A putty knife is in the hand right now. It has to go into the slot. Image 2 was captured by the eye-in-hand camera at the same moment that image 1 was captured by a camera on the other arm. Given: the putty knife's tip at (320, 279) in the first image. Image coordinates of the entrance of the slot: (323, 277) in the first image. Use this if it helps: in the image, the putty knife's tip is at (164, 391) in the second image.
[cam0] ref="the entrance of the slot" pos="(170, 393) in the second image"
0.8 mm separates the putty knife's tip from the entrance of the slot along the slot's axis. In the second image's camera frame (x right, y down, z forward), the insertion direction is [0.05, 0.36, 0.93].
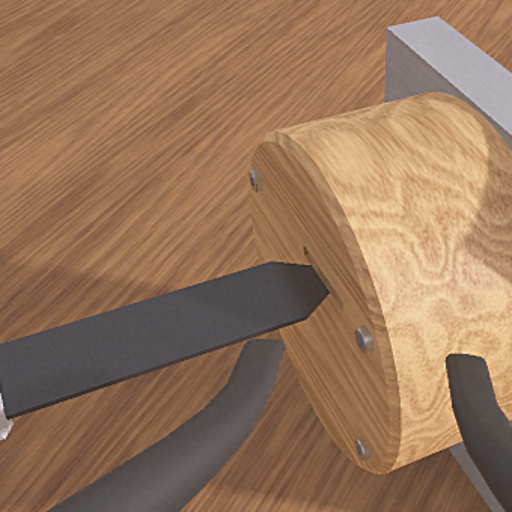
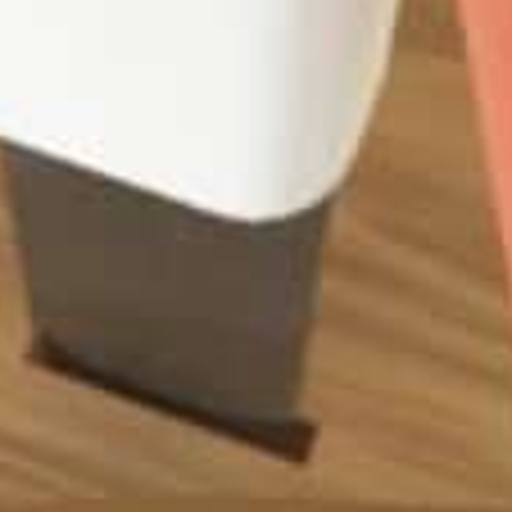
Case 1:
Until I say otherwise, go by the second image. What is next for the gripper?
It's lined up and straight, so push it straight in.
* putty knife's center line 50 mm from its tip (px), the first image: (104, 348)
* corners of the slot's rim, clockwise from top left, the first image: (303, 243), (344, 303), (344, 314), (304, 255)
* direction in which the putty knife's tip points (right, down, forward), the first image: [0.90, -0.31, 0.31]
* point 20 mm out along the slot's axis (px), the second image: (169, 322)
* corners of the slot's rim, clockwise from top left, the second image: (39, 320), (321, 424), (305, 467), (22, 361)
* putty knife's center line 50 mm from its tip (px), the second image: (160, 184)
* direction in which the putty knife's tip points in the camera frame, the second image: [0.05, 0.36, 0.93]
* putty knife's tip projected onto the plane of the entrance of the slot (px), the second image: (164, 394)
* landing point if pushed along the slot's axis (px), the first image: (323, 278)

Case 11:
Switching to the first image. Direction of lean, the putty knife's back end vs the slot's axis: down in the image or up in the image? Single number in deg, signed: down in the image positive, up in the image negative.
0
